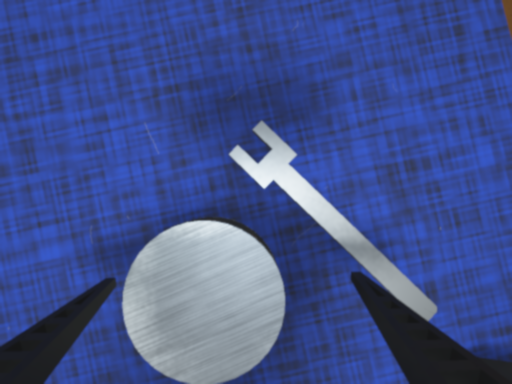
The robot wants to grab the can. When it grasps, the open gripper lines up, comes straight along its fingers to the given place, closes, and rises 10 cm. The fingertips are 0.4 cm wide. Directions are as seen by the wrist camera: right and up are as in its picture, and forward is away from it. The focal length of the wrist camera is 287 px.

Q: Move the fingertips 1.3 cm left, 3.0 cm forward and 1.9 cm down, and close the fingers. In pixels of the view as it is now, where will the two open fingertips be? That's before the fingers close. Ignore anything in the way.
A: [119, 298] and [310, 293]

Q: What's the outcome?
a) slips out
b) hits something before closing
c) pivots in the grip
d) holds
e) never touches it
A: d
